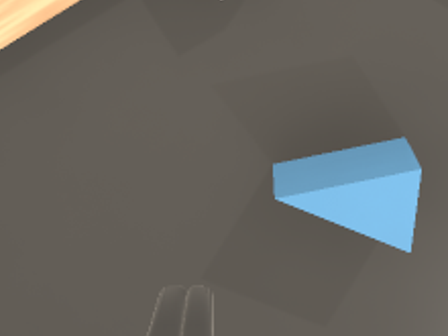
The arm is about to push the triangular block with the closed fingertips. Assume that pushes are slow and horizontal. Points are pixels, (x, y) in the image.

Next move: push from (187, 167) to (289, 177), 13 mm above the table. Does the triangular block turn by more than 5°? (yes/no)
no
